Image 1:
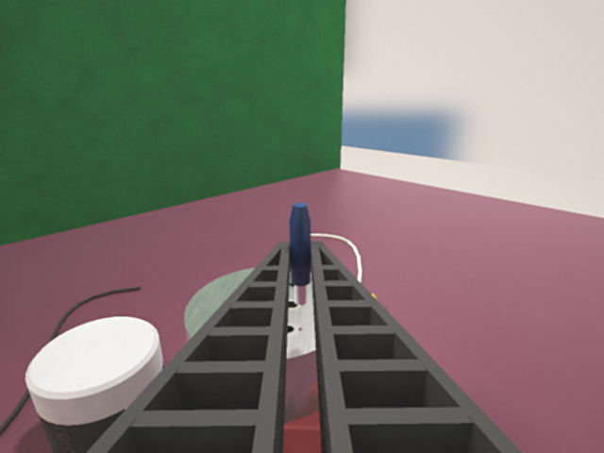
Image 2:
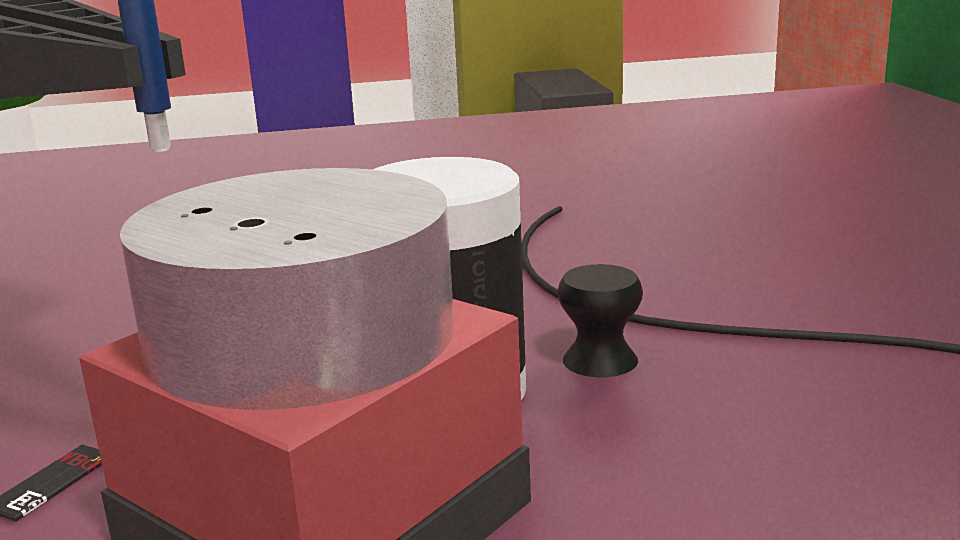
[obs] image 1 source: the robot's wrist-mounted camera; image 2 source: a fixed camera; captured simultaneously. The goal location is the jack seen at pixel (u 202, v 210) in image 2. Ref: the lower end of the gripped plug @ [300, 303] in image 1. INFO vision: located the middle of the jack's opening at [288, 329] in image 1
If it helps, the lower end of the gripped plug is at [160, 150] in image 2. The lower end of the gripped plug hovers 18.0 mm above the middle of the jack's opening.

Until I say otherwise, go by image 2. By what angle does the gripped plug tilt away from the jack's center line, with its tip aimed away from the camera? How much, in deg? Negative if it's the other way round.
0
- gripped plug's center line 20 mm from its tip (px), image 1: [300, 262]
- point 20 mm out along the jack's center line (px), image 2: [190, 139]
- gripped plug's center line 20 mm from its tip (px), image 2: [148, 74]
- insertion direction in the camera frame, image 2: [0.05, 0.93, 0.36]
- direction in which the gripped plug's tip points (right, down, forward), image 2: [0.05, 0.93, 0.36]
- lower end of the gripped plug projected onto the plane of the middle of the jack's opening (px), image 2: [171, 214]
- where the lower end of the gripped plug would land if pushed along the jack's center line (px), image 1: [301, 336]
